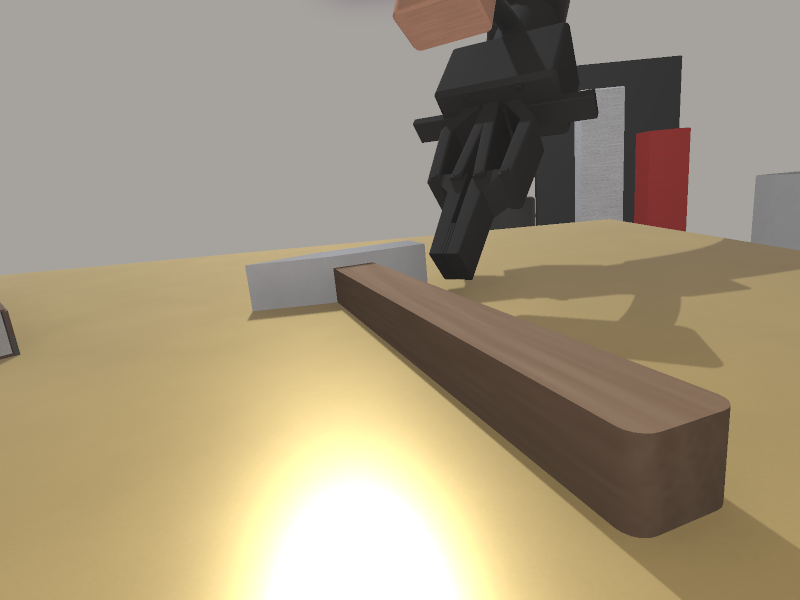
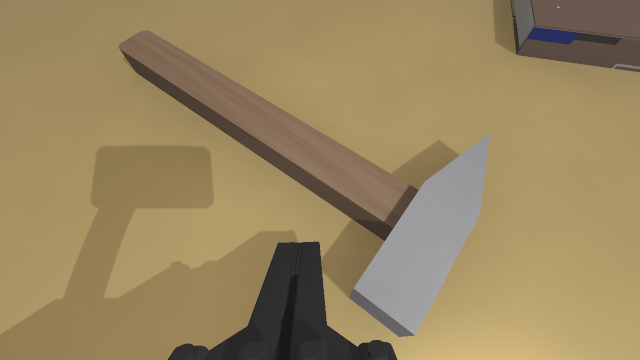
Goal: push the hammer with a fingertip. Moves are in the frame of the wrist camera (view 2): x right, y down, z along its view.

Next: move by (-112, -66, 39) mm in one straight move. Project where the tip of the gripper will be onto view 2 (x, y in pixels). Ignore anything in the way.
(100, 125)

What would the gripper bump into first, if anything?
Nothing

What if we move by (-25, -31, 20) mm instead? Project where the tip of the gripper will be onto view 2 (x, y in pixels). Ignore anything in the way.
(250, 190)

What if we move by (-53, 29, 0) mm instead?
(171, 337)

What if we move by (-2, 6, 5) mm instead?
(296, 279)

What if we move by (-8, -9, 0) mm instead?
(281, 246)
